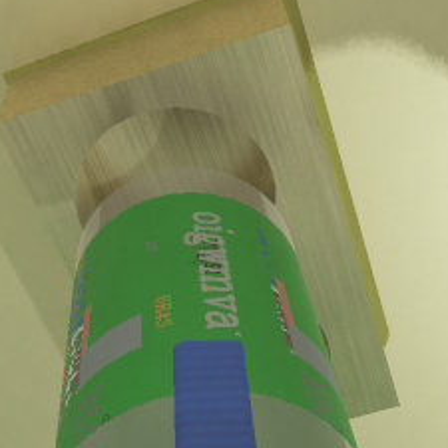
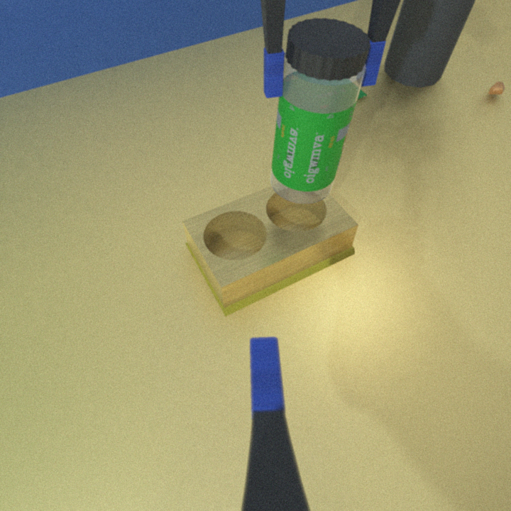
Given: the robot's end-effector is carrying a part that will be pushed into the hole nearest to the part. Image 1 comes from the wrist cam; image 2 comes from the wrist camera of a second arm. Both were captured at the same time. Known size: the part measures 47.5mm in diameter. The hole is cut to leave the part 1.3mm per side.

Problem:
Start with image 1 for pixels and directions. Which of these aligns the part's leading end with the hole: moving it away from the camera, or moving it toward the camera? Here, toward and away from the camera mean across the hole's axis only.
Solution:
Away
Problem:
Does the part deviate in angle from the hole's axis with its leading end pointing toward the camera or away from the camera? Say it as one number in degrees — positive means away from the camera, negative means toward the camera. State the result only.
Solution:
3
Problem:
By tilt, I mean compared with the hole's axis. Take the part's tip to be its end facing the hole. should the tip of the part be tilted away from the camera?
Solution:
no
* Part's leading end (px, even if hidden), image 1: [185, 261]
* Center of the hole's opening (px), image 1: [175, 200]
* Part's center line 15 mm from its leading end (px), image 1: [188, 297]
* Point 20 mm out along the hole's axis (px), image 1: [177, 242]
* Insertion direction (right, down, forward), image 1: [-0.03, -0.55, 0.83]
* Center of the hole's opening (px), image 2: [296, 208]
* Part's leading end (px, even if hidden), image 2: [300, 182]
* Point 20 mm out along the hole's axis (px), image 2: [298, 191]
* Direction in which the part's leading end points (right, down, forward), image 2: [-0.05, 0.59, 0.81]
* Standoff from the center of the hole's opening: 29.9 mm
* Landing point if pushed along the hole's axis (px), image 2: [298, 209]
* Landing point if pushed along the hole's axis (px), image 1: [182, 196]
